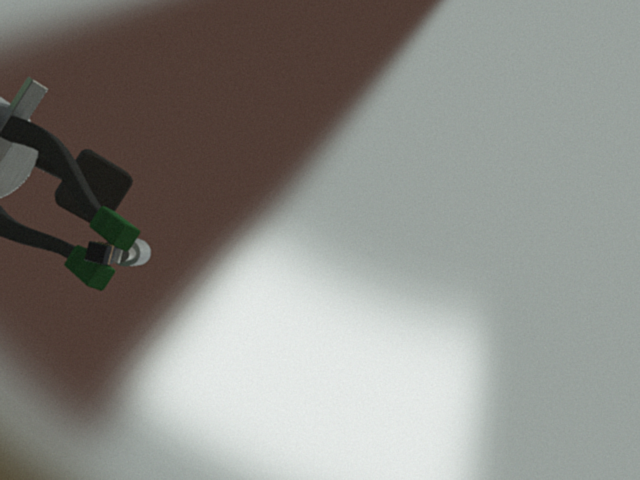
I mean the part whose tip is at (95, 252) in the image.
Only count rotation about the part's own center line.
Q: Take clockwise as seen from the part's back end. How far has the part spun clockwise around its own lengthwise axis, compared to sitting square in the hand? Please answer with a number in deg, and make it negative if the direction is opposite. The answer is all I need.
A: 18
